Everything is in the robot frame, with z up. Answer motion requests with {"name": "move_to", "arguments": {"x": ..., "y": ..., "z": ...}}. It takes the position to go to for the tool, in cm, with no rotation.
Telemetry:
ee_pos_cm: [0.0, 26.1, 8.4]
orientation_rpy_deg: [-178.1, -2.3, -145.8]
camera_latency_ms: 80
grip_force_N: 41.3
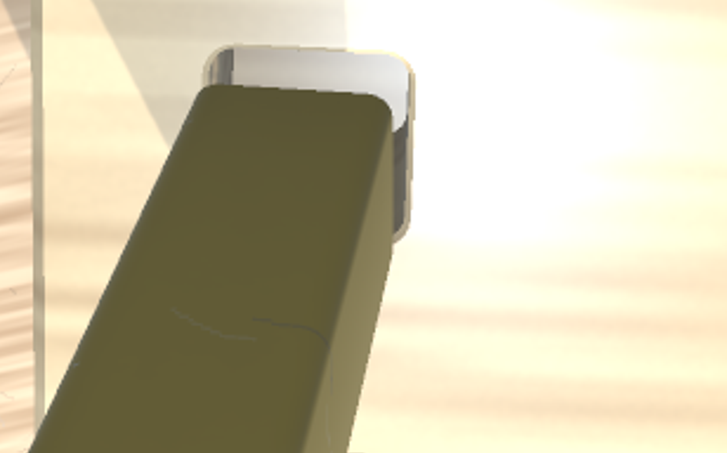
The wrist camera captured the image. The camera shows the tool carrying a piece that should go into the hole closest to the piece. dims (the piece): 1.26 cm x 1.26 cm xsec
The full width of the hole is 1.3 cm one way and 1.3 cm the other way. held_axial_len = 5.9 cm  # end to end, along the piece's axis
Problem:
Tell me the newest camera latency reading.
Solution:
80 ms

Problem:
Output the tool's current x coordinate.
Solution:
0.0

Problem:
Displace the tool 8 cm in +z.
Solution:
{"name": "move_to", "arguments": {"x": 0.0, "y": 26.1, "z": 16.4}}
